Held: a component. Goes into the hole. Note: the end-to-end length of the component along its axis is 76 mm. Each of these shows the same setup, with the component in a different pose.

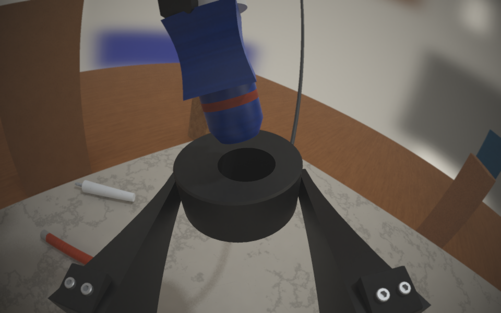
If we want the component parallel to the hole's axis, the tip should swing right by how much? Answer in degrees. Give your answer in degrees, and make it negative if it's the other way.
-12

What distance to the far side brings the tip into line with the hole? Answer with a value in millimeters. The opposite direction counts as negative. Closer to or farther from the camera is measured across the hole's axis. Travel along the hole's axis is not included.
-1.3

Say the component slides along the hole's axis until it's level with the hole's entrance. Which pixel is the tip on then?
[240, 161]

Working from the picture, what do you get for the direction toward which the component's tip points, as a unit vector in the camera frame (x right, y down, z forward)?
[0.23, 0.88, 0.41]

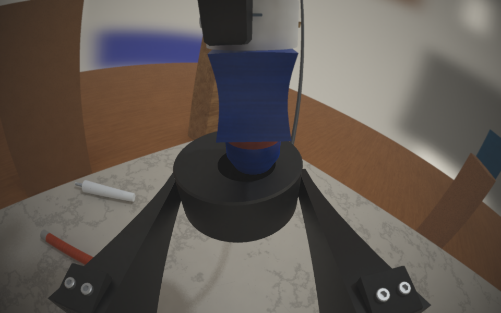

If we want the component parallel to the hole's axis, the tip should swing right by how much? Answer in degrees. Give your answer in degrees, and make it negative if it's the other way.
0

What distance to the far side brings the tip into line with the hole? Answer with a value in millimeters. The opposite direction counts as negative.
0.6

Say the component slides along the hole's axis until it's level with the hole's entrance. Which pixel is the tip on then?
[253, 163]

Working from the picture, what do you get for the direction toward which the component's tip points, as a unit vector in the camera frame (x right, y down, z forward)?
[0.01, 0.81, 0.58]

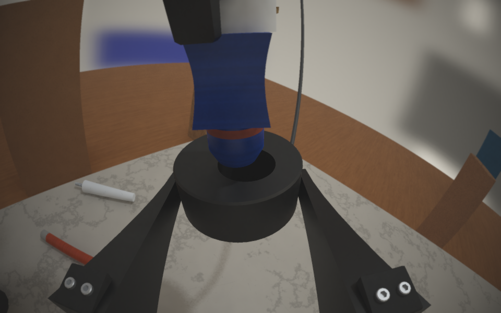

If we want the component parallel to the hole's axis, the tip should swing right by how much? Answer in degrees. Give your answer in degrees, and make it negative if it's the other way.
0

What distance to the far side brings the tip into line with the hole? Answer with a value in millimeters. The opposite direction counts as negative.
2.1

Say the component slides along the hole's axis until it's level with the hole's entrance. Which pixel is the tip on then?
[237, 165]

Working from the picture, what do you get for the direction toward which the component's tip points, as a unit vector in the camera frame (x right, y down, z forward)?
[0.02, 0.83, 0.56]

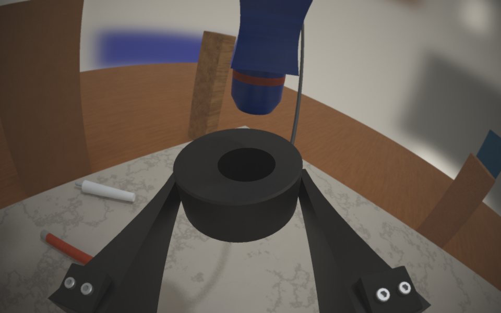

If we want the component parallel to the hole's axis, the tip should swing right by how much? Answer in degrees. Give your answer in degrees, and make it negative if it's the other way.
7

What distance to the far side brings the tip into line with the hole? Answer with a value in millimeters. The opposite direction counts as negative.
-18.2

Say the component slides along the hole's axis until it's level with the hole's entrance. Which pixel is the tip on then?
[255, 144]

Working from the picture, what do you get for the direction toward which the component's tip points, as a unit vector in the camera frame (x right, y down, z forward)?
[-0.11, 0.79, 0.60]

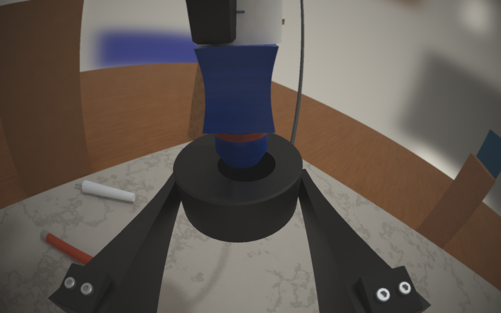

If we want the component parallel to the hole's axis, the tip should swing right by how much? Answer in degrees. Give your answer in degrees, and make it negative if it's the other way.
1

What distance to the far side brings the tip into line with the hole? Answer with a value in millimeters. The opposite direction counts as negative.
-3.0

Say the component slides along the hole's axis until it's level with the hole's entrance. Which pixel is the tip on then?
[241, 159]

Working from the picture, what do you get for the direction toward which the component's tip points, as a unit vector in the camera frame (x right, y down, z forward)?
[0.01, 0.83, 0.56]

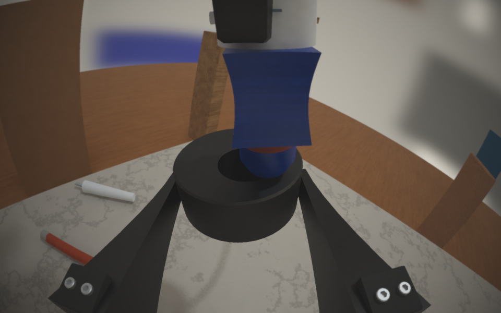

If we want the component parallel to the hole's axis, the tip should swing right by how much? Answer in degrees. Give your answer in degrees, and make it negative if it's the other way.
-1

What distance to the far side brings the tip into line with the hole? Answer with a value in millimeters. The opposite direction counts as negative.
4.9

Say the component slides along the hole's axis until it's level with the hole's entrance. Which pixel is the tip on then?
[267, 168]

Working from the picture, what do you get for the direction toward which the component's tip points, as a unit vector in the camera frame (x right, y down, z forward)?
[0.04, 0.79, 0.61]

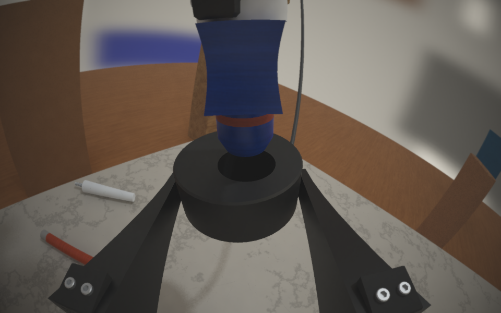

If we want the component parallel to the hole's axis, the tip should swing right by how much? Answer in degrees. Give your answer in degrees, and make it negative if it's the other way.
0

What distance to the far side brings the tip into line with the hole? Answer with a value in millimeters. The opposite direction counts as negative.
0.0

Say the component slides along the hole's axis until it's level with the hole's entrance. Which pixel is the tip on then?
[246, 162]

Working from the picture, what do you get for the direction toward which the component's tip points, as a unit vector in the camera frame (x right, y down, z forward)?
[0.02, 0.83, 0.56]

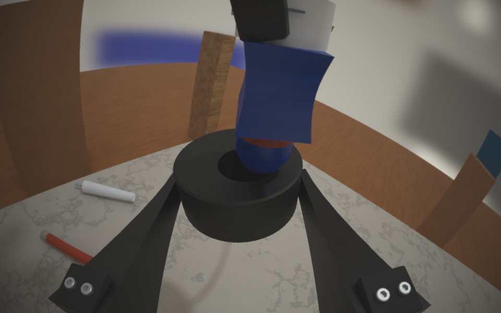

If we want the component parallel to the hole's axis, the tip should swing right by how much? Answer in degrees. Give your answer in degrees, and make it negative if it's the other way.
8

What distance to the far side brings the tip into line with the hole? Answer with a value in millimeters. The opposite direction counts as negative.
2.8

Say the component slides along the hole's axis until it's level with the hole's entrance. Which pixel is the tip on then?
[261, 165]

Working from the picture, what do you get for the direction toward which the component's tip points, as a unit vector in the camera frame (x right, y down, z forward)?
[-0.11, 0.80, 0.58]
